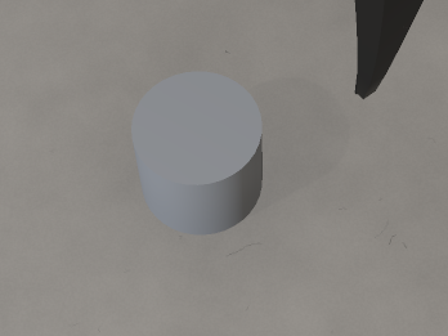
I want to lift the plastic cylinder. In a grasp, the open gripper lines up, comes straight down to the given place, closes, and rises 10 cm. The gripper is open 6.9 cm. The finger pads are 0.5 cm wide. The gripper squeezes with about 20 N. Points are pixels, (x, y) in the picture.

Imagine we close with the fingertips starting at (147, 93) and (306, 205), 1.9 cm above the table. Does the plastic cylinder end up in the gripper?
Yes.
